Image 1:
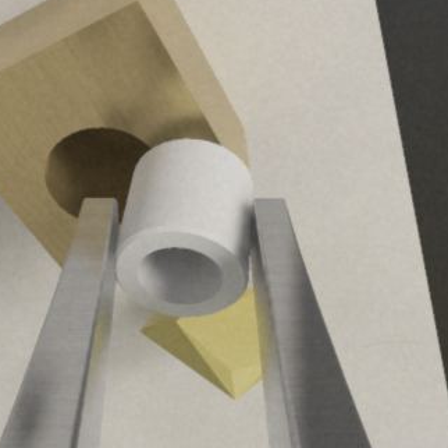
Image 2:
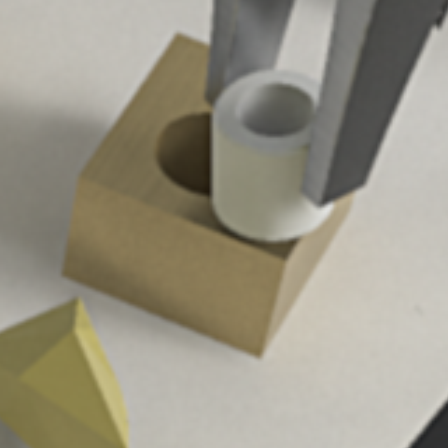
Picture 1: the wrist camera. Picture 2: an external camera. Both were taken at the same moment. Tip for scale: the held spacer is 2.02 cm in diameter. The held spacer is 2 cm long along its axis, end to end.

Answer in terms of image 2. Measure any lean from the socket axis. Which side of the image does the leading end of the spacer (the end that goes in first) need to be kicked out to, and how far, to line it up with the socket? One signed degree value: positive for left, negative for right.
8.6°

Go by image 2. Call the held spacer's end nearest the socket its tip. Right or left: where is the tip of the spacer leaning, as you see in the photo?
right

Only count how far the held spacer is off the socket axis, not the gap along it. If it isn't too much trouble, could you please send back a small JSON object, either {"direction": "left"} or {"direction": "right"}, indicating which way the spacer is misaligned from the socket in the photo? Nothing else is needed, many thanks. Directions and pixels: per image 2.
{"direction": "right"}

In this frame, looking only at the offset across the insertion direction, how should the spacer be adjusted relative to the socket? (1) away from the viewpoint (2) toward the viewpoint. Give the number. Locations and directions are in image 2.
1

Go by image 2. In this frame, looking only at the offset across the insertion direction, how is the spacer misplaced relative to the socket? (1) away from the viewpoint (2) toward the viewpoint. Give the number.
2
